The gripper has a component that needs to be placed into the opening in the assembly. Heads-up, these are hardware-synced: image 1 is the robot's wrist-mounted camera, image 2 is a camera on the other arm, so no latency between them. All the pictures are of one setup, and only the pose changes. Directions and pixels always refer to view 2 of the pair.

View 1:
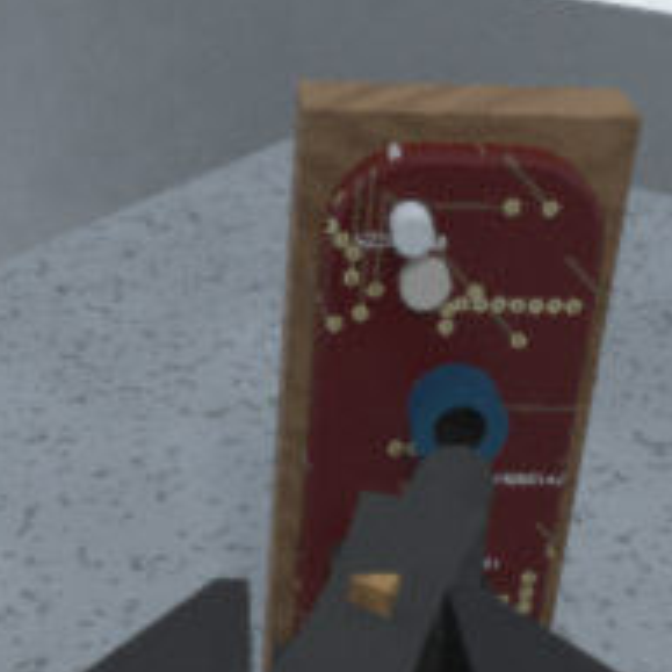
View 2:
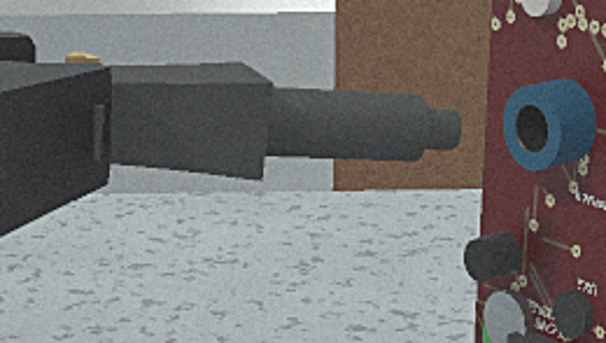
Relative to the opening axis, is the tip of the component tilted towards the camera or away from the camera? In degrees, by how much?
towards, 13°

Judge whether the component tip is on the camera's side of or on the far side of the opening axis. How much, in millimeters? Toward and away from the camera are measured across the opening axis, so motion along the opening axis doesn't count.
far side, 1 mm
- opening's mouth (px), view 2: [531, 128]
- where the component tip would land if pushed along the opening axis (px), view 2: [523, 113]
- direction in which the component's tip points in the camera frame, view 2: [0.94, -0.05, 0.35]

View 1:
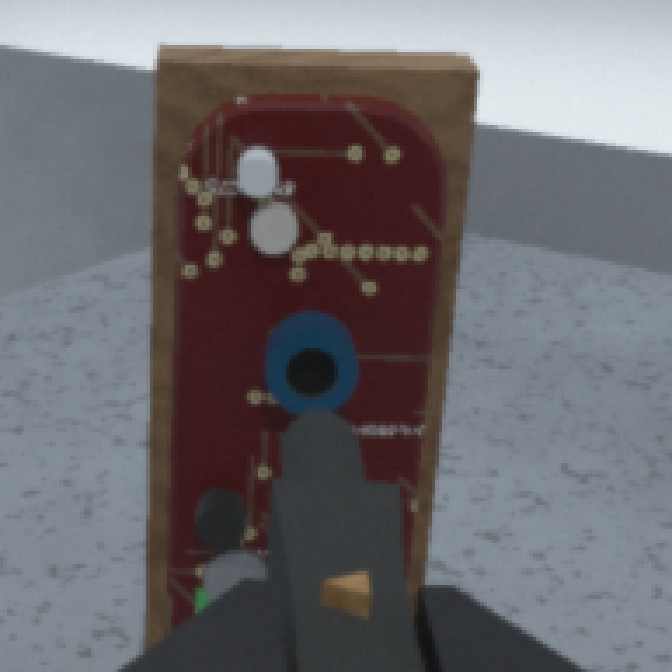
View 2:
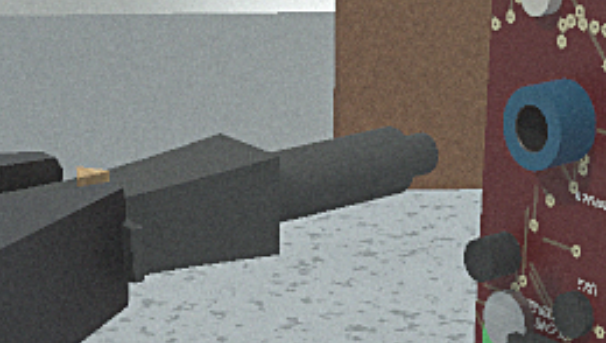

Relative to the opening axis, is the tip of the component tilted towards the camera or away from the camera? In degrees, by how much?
0°

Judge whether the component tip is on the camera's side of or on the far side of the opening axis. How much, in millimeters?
0 mm
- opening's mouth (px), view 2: [531, 128]
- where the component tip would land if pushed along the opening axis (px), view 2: [529, 128]
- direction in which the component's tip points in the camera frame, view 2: [0.80, -0.31, 0.51]

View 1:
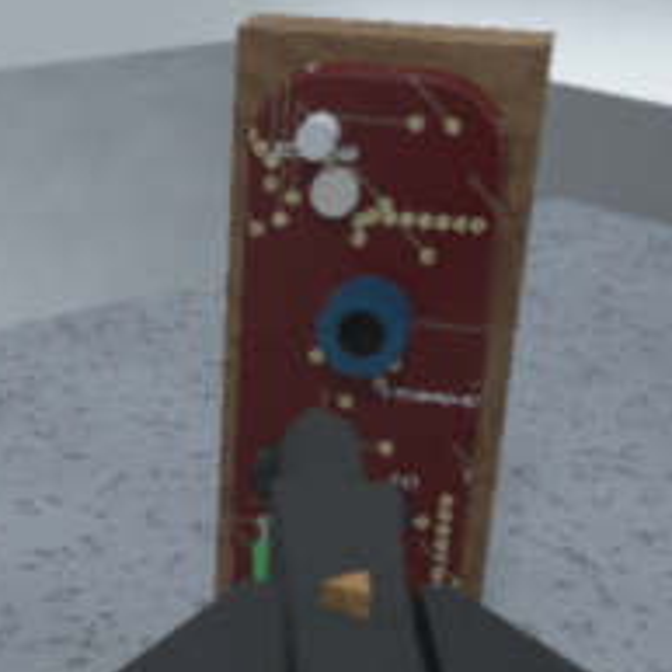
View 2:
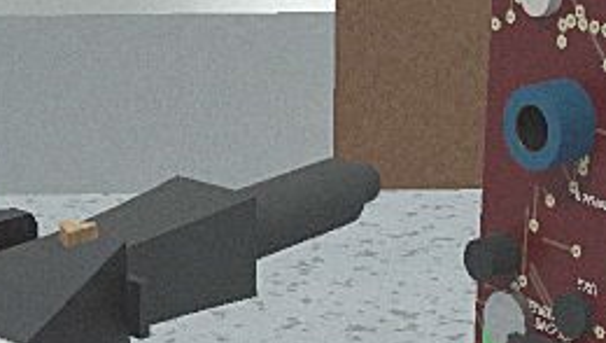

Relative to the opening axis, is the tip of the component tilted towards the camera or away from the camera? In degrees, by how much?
away, 12°

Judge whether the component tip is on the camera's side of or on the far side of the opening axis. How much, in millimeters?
far side, 1 mm
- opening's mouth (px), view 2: [531, 128]
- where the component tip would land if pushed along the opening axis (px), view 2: [528, 142]
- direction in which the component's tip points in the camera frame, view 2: [0.65, -0.39, 0.65]
